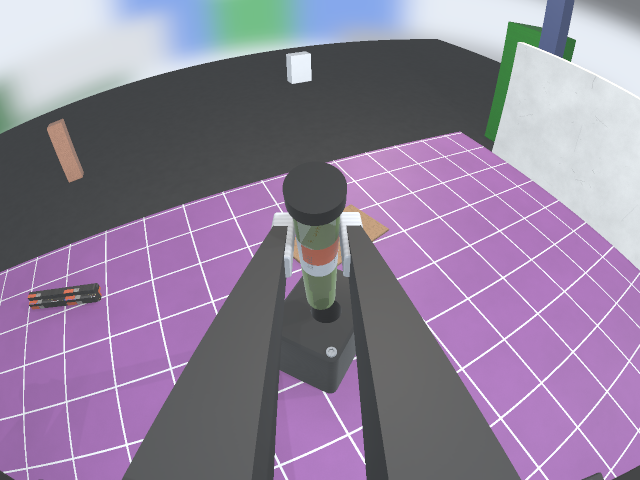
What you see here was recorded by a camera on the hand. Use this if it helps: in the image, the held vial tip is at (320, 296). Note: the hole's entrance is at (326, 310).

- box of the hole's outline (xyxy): [310, 298, 341, 323]
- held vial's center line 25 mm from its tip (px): (320, 283)
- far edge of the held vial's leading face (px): (320, 284)
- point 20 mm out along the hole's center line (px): (326, 291)
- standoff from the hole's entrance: 11.4 mm
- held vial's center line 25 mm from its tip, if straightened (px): (320, 270)
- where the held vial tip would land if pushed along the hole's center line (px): (321, 307)
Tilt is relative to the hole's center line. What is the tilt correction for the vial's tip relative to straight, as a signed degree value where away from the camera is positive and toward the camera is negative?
-19°
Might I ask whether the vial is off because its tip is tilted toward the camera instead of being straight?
No
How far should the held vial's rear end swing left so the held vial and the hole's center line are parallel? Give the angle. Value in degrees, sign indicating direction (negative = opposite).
-1
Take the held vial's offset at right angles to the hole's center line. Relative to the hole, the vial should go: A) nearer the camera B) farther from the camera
A
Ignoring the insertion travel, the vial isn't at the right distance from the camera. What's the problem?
It's too far from the camera.
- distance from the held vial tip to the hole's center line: 4.2 mm
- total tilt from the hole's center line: 19 degrees
